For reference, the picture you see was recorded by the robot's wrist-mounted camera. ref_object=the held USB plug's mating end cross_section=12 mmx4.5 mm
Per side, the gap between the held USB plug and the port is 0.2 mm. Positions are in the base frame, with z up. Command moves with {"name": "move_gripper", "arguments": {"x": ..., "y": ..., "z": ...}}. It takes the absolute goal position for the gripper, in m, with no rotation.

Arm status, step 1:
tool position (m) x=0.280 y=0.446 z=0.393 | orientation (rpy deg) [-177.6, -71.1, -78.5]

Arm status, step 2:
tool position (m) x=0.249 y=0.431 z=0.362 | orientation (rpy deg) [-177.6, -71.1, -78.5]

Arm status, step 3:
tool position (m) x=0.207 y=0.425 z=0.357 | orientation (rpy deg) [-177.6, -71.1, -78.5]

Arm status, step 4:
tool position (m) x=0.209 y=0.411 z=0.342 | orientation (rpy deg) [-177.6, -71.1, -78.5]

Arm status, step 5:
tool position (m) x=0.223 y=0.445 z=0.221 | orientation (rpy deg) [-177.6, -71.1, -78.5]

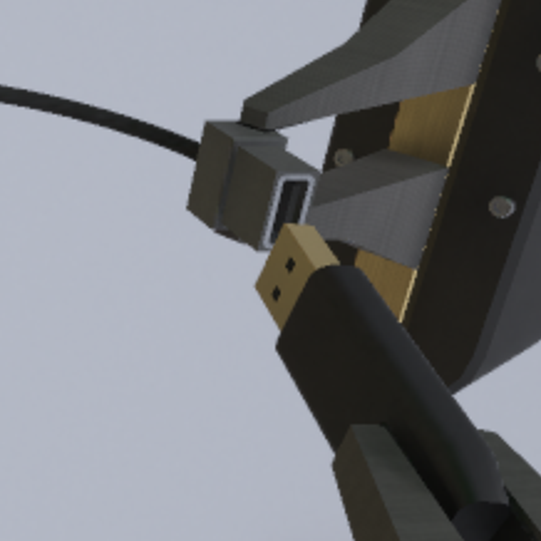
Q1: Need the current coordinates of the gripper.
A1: x=0.223 y=0.445 z=0.221

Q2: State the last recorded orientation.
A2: [-177.6, -71.1, -78.5]
